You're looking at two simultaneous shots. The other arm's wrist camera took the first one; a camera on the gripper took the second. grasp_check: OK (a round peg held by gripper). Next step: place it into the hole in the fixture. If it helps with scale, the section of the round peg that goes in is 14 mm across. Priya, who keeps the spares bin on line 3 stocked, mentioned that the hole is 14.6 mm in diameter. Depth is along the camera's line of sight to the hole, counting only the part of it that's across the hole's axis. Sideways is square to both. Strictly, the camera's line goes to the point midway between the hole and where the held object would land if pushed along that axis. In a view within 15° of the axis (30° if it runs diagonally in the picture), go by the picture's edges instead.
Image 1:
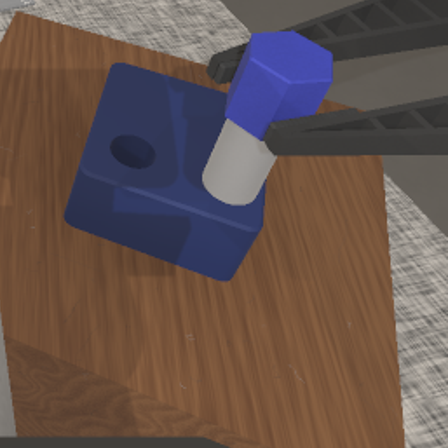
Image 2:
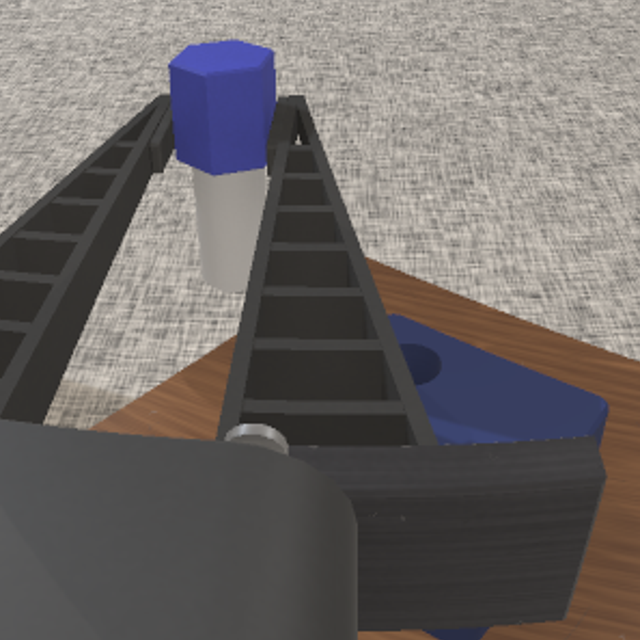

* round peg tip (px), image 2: (236, 272)
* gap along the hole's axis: 27 mm
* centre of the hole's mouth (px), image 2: (408, 364)
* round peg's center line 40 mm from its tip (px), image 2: (223, 89)
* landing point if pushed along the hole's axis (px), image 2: (245, 369)
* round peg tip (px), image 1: (229, 183)
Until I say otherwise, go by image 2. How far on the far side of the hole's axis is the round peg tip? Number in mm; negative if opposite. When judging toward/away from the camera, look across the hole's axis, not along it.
-1
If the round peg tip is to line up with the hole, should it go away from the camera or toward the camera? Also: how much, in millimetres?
away, 1 mm
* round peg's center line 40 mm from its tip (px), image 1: (281, 75)
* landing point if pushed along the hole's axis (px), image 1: (199, 242)
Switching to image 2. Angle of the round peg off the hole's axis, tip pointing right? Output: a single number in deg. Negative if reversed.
0
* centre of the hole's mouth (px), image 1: (132, 151)
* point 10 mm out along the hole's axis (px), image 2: (410, 329)
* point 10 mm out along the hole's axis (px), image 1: (140, 130)
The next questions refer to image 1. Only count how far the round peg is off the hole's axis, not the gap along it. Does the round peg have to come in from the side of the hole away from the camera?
No
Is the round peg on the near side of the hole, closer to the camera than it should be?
Yes
